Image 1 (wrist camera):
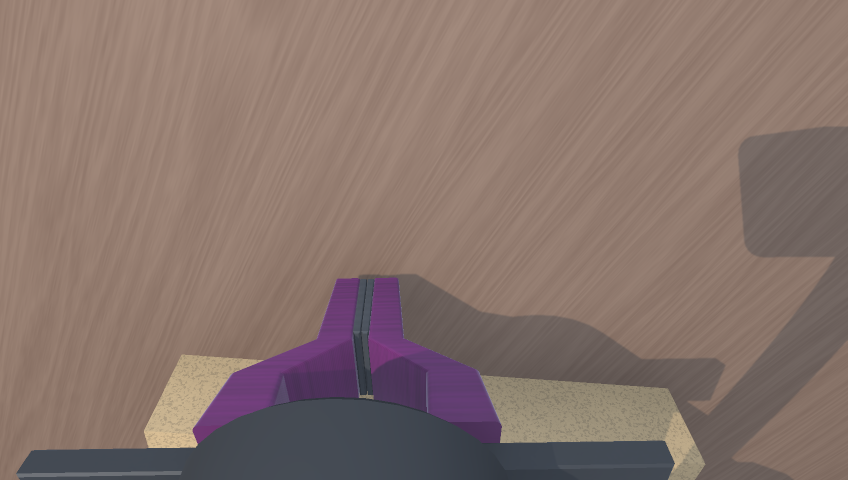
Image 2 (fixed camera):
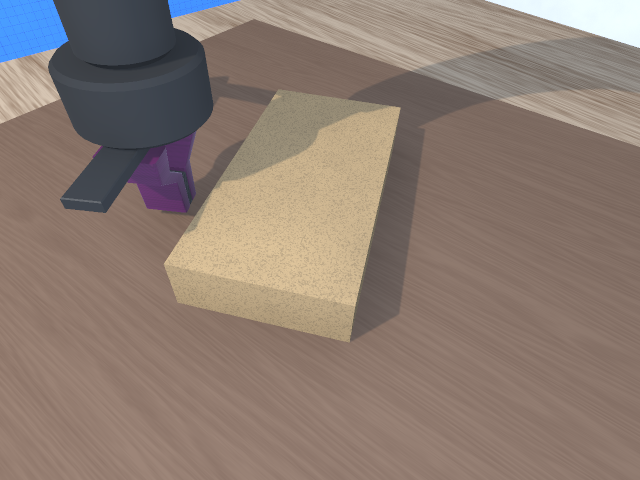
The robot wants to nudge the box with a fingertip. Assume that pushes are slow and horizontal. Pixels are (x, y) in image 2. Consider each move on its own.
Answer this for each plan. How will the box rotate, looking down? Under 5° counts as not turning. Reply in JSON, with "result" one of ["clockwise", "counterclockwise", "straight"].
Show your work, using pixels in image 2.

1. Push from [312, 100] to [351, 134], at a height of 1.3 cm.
Center of mass: [306, 189]
Looking along the push, its line passes 5.7 cm left of the center of mass.
Pushing on the left turns it clockwise.
Answer: {"result": "clockwise"}

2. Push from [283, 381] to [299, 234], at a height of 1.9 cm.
Center of mass: [306, 189]
Looking along the push, its line passes 0.1 cm left of the center of mass.
That leaves almost no lever to turn it.
Answer: {"result": "straight"}
